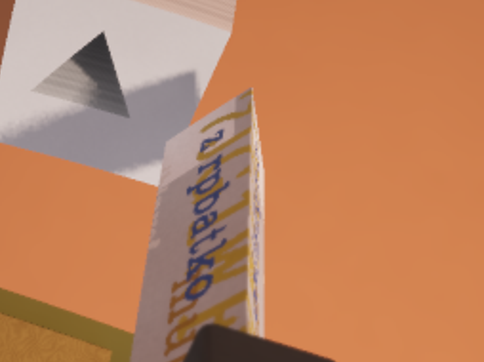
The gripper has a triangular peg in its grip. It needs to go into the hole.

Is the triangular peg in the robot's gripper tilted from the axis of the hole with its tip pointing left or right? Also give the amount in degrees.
Left, 1 degree
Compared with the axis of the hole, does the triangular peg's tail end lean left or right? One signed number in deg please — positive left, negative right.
-1
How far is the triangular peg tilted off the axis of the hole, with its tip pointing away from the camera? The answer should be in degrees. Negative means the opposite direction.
3
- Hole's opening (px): [87, 80]
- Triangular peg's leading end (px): [227, 134]
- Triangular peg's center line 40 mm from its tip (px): [215, 315]
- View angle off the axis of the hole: 34 degrees
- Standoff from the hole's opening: 12 mm
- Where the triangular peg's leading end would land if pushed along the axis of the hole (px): [232, 95]
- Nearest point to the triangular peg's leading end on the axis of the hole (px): [72, 118]
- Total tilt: 4 degrees
